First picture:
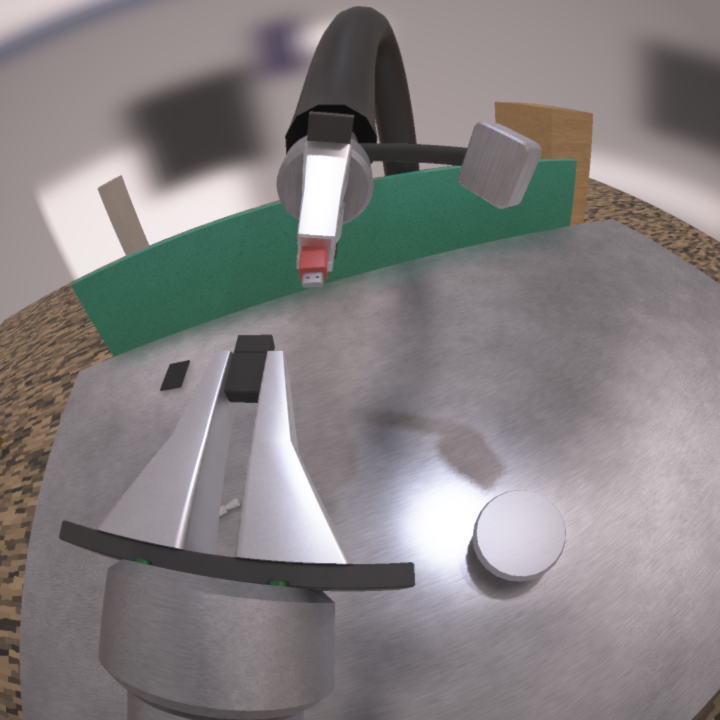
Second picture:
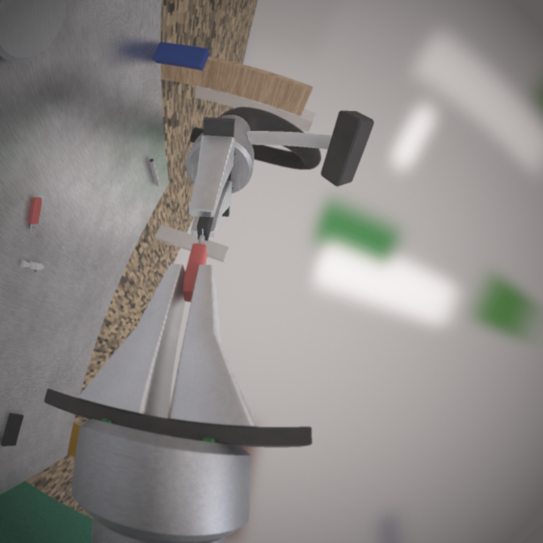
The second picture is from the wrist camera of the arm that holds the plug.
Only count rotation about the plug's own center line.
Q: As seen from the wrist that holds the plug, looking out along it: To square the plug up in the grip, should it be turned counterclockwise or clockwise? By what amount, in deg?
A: Counterclockwise, 8 degrees
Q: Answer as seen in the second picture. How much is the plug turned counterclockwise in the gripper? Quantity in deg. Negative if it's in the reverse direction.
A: -8
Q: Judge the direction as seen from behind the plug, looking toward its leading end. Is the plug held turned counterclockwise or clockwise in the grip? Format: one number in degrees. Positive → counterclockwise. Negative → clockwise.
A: -8
